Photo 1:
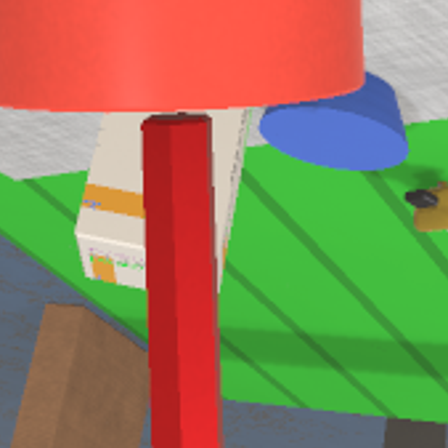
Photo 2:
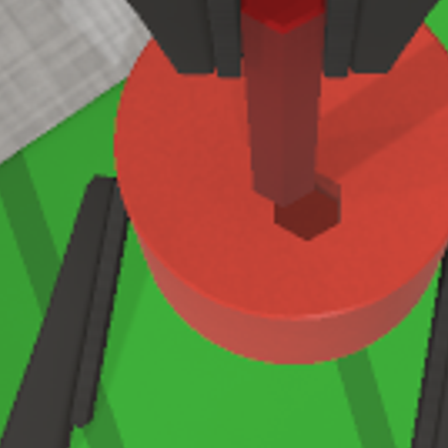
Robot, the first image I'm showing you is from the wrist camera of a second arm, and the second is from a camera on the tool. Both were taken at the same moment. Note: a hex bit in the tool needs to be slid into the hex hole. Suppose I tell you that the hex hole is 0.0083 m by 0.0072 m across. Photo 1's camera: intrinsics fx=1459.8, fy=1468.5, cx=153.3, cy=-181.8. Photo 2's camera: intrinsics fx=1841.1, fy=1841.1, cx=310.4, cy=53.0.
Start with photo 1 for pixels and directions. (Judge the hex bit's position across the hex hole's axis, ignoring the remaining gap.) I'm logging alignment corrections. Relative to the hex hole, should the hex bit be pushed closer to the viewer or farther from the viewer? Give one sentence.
It should be pushed closer to the viewer.
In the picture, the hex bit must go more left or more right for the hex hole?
More left
